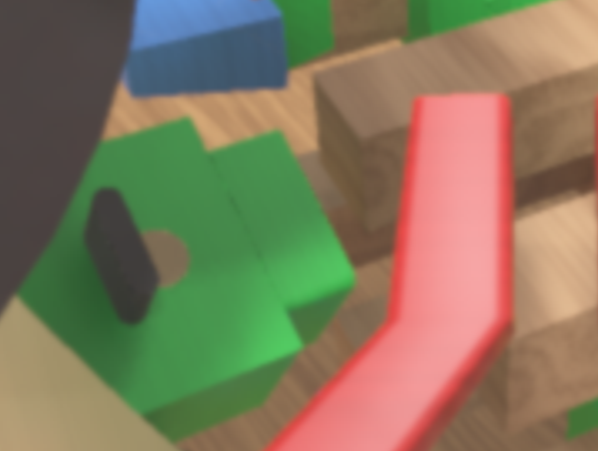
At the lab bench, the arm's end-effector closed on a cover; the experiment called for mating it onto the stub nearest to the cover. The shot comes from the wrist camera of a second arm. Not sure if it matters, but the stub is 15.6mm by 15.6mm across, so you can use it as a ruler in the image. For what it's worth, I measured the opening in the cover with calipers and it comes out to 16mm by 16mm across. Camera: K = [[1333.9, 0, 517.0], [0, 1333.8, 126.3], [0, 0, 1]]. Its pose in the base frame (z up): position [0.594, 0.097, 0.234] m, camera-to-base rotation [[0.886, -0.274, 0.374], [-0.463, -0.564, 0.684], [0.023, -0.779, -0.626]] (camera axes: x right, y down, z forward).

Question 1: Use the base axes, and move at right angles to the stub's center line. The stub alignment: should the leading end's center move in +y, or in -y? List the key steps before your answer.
Move down in the image ≈ -8.8 mm, along [0.02, -0.68, -0.73]
Move away from the camera ≈ 3.1 mm, along [-0.02, 0.73, -0.68]
y: -8.8 × -0.68 + 3.1 × 0.73 = 8.2 mm
Answer: +y
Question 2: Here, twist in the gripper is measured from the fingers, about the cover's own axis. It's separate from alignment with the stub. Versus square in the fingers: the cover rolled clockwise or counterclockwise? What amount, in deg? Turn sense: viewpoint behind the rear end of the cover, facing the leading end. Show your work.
Across its leading end, its midline runs from [261, 164] to [336, 315]
Square in the fingers, that would run from [258, 173] to [340, 307]
So it's rolled about 12° clockwise
Answer: 12 deg clockwise
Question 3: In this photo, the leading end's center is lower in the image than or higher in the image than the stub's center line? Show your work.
Leading end at [298, 238], stub at [339, 152]
Gap along the axis ≈ 9.5 mm
Pushed straight on, it lands at [367, 214]
Its miss has a component of 67.9 px down in the image
Scale that way ≈ 7.74 px/mm
Offset = 67.9 / 7.74 = 8.8 mm
Answer: Lower
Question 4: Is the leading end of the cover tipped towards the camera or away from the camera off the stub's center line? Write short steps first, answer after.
If it were straight, the cover would be seen about 77° from end-on
It's seen about 69° from end-on
Its rear end leans 77 - 69 = 8° towards the camera, so its leading end points away from the camera
Answer: Away
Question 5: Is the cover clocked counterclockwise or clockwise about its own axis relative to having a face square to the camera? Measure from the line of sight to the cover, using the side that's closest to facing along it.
Counterclockwise
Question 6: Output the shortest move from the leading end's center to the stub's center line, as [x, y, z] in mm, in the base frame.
[-0.3, 8.3, 4.3]
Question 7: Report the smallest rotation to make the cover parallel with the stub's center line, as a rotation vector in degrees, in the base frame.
[0, -5, -6]
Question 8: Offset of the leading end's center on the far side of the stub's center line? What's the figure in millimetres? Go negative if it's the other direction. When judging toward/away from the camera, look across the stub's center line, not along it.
-3.1
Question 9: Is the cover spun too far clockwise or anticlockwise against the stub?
clockwise
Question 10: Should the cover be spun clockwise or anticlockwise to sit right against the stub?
anticlockwise
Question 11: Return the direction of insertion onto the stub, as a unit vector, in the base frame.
[1.00, 0.03, 0.00]
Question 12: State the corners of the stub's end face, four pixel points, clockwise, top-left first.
[311, 72], [360, 139], [366, 232], [319, 163]
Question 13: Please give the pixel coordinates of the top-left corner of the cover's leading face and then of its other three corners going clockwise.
[280, 123], [360, 281], [314, 345], [244, 200]
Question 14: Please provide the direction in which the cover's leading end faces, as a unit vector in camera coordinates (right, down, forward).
[0.80, -0.28, 0.53]
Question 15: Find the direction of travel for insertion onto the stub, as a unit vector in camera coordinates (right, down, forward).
[0.87, -0.29, 0.40]
